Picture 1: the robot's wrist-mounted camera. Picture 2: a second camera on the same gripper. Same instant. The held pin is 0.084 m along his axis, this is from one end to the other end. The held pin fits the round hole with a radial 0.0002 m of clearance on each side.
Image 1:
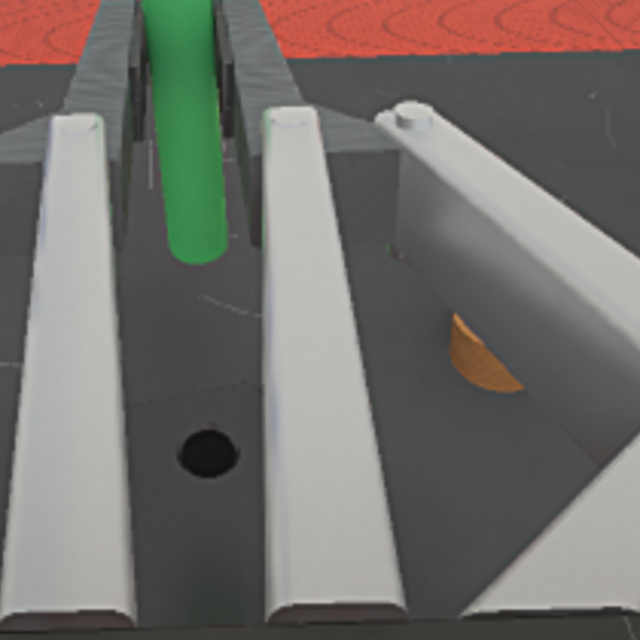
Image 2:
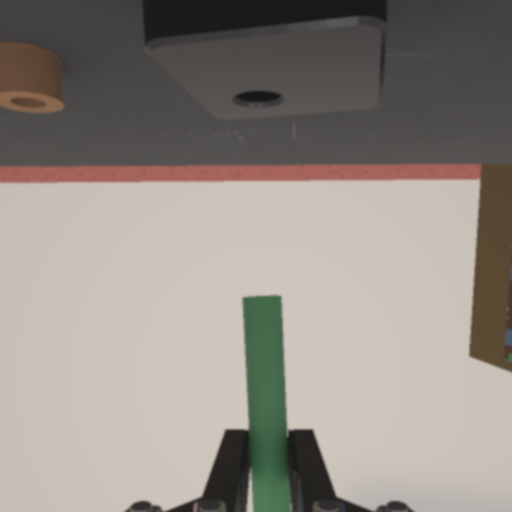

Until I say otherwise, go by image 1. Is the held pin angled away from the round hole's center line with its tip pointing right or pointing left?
Right
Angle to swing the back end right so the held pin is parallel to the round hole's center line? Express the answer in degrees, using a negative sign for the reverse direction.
1.7
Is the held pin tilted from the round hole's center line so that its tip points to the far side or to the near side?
Far side
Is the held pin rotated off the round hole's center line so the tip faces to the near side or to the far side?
Far side
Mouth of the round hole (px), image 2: (258, 99)
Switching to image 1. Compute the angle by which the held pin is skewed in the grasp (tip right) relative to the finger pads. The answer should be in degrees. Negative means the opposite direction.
2.6
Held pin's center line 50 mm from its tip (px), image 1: (179, 35)
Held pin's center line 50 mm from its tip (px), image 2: (269, 456)
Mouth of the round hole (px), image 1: (208, 449)
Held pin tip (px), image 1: (198, 241)
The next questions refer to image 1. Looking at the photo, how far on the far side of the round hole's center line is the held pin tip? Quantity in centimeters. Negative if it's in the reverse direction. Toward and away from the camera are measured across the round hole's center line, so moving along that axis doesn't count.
0.53
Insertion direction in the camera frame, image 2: [-0.02, -0.98, -0.21]
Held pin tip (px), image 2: (261, 296)
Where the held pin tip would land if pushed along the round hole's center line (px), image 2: (258, 105)
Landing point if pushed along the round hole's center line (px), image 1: (207, 429)
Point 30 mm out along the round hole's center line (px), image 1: (202, 348)
